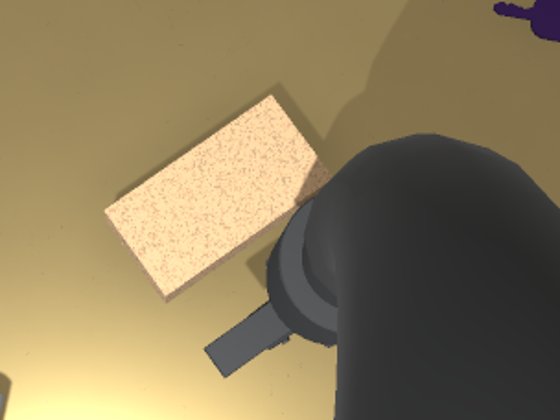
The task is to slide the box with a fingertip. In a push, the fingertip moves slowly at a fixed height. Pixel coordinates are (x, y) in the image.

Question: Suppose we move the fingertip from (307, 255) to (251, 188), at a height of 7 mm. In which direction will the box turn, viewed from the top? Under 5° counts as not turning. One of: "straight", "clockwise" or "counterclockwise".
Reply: counterclockwise
